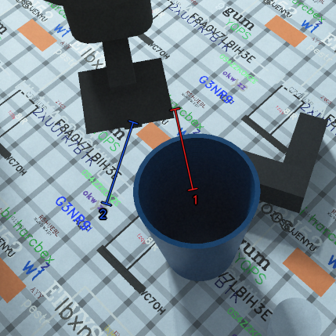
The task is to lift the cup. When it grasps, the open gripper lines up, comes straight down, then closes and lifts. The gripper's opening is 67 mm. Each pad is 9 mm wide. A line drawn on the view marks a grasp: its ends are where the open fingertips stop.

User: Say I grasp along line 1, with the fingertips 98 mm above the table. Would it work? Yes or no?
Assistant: Yes
